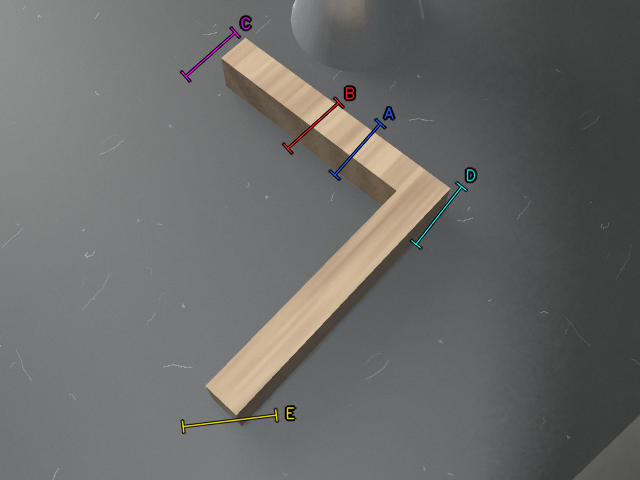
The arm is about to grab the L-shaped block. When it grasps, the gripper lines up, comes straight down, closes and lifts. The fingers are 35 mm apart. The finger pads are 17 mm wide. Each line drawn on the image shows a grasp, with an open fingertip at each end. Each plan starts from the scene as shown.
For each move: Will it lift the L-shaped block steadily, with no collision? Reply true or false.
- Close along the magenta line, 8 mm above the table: false
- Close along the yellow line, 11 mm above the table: false
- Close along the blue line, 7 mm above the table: true
